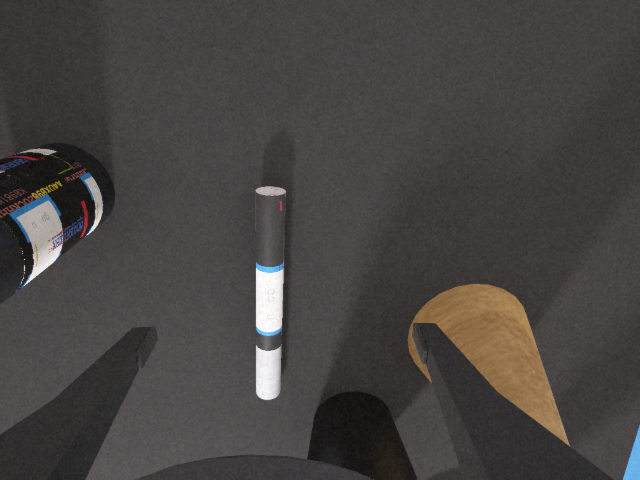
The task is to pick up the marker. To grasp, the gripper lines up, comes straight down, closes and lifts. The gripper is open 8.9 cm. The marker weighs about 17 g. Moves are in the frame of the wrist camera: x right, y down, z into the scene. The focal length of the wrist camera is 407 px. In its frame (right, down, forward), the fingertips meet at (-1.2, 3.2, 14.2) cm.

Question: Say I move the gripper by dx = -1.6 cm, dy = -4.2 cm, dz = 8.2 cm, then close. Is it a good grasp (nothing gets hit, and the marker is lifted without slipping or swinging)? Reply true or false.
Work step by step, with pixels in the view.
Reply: Open fingertips: (188, 221) and (349, 220)
Their height above the table: 0.7 cm
Way in: clear.
The fingers overlap it by 0.9 cm from their tips.
Width at the pads: 1.5 cm
Once gripped, the pads press on it head-on.
Weight: about 17 g
Center of mass: (269, 302), 5.3 cm horizontally from the middle of where it's gripped
The pads can hold that.
Answer: true

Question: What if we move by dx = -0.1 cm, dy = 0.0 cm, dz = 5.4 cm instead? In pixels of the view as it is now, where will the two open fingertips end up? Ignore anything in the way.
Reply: (199, 307) and (384, 304)

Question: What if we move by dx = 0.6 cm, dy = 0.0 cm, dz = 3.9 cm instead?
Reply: (206, 312) and (405, 309)
